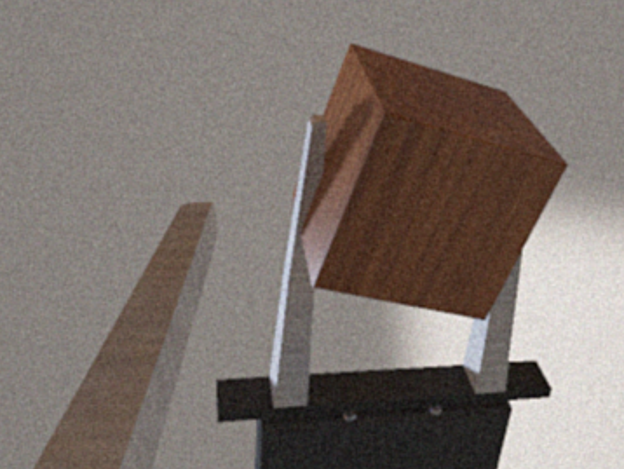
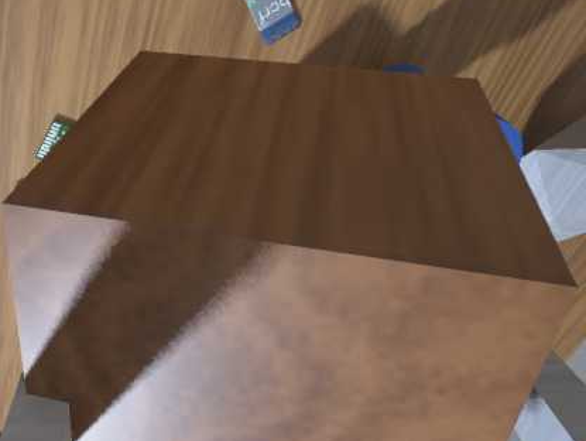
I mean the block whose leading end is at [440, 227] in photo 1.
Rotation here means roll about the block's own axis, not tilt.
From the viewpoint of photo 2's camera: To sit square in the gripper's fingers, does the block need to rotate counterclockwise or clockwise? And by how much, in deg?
15.6° counterclockwise

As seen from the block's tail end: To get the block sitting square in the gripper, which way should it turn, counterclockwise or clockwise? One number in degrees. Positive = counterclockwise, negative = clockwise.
-15.6
